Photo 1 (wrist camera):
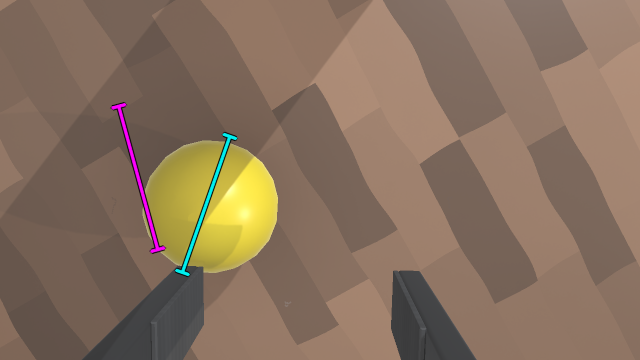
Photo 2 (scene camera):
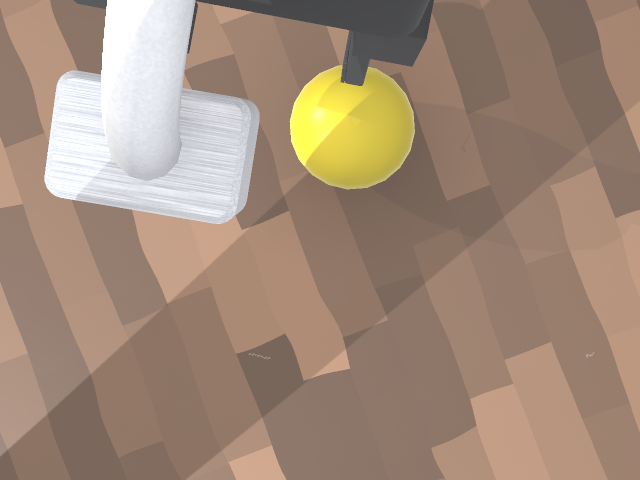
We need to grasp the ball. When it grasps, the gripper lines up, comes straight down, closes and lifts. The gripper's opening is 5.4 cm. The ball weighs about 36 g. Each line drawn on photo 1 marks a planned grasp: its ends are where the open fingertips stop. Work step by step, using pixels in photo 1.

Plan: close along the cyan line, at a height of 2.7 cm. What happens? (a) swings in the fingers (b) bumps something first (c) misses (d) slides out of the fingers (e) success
Open fingertips: (182, 272) and (229, 136)
Way in: clear.
The fingers overlap it by 2.2 cm from their tips.
Width at the pads: 4.7 cm
Once gripped, the pads press on it about 10° from head-on.
Weight: about 36 g
Center of mass: (212, 206), 0.2 cm horizontally from the middle of where it's gripped
The pads can hold that.
Answer: e
